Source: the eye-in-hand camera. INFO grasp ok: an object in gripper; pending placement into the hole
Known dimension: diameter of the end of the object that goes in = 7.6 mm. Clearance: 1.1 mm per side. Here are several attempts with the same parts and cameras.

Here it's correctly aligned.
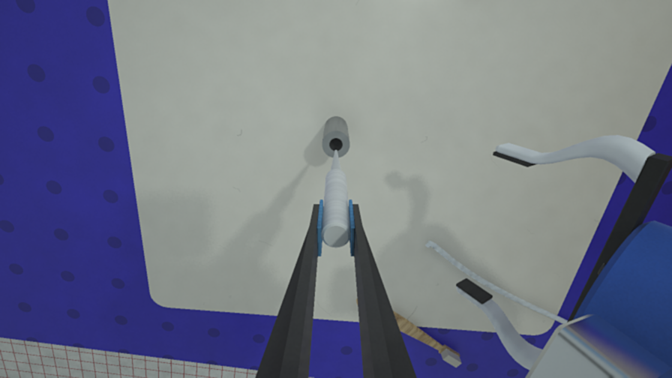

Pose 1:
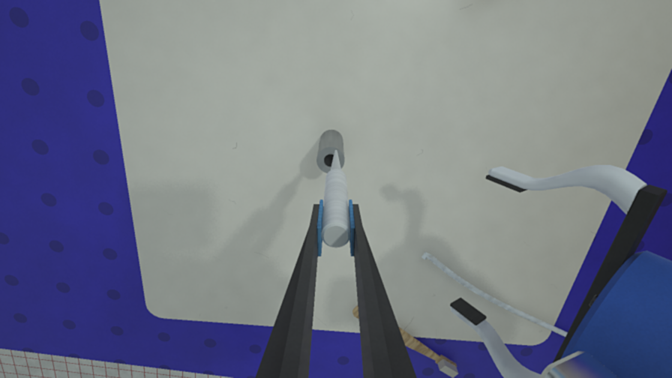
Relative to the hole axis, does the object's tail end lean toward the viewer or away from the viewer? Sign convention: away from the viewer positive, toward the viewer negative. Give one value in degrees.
0.0
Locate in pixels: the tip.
(335, 150)
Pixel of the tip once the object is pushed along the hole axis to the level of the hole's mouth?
(335, 146)
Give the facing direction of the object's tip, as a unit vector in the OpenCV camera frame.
[0.00, -0.39, 0.92]
